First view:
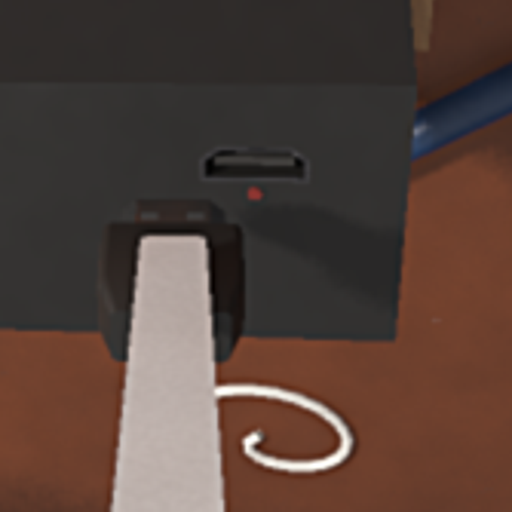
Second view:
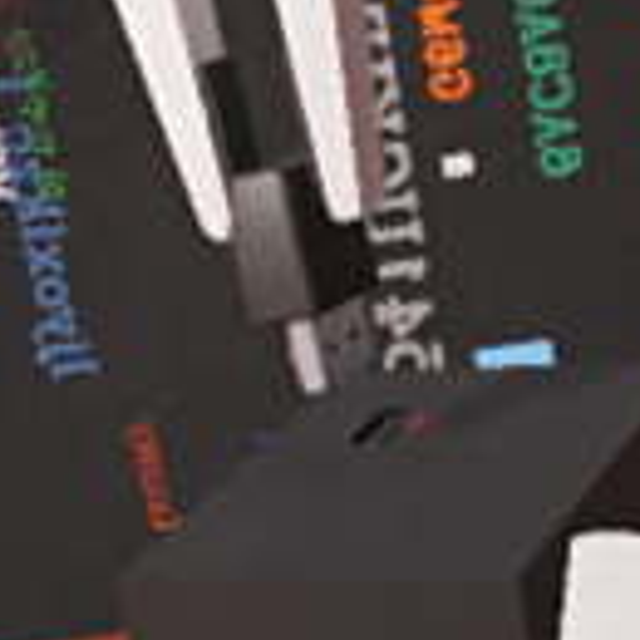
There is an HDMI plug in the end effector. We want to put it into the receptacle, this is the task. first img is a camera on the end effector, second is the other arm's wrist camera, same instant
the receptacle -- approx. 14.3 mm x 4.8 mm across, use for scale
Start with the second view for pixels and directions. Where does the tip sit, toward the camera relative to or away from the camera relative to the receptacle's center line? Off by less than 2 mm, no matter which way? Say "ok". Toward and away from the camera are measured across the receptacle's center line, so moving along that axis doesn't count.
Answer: toward

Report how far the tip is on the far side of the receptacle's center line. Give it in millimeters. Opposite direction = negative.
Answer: -10

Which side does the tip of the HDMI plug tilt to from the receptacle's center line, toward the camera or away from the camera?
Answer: toward

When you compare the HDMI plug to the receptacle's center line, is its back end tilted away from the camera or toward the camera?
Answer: away
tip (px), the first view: (172, 212)
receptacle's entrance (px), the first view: (254, 164)
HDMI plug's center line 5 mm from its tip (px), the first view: (172, 233)
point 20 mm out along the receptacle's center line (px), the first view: (247, 260)
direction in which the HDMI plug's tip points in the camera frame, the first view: [0.03, -0.58, 0.82]
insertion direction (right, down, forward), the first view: [0.11, -0.66, 0.74]
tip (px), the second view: (335, 377)
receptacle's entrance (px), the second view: (380, 426)
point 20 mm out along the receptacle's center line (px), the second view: (352, 274)
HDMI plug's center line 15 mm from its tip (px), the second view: (305, 257)
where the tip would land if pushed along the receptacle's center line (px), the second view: (350, 457)
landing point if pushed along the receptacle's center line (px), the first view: (179, 164)

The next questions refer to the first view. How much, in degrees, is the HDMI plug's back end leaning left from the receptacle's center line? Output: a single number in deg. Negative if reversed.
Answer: -4
